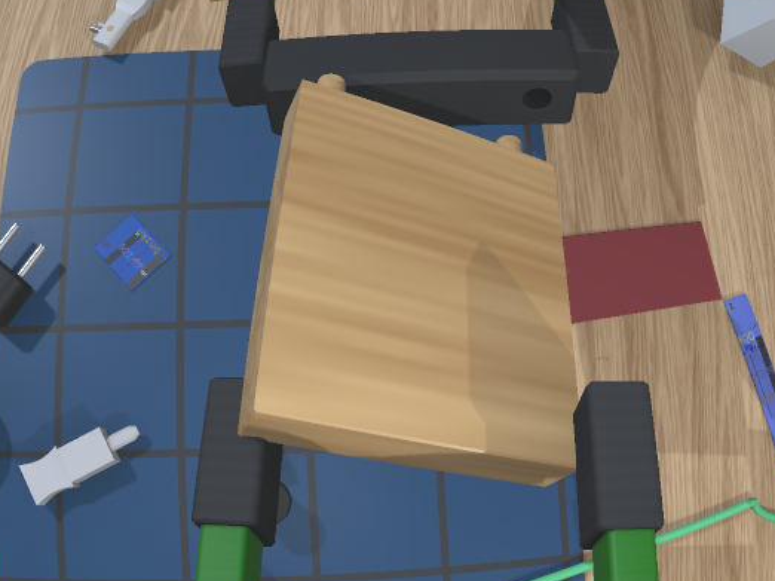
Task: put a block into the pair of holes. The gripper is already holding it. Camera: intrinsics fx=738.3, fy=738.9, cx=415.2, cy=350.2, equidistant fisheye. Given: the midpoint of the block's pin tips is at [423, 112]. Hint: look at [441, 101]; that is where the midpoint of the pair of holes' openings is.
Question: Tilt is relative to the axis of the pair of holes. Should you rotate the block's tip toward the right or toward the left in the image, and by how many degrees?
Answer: Toward the left, 3°

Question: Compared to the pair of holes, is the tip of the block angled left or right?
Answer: Right.

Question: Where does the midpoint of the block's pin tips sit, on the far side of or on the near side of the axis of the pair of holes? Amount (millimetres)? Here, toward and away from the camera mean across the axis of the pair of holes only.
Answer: 0 mm

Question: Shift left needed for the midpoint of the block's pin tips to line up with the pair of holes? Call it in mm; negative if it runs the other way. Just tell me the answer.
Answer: -4

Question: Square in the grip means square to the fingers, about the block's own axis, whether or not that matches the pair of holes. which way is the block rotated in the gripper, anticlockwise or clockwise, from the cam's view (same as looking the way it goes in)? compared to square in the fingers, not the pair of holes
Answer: clockwise

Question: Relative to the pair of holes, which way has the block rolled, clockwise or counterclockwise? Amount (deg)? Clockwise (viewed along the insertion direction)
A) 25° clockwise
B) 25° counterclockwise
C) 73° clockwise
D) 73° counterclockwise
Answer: A

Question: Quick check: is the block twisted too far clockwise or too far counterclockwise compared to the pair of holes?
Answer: clockwise
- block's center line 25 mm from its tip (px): [422, 200]
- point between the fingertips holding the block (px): [429, 399]
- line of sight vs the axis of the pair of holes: 43°
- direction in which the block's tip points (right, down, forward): [0.02, -0.88, 0.47]
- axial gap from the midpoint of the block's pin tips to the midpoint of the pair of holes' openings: 3 mm
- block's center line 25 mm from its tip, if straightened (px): [430, 199]
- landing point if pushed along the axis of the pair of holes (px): [423, 104]
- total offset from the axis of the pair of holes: 4 mm
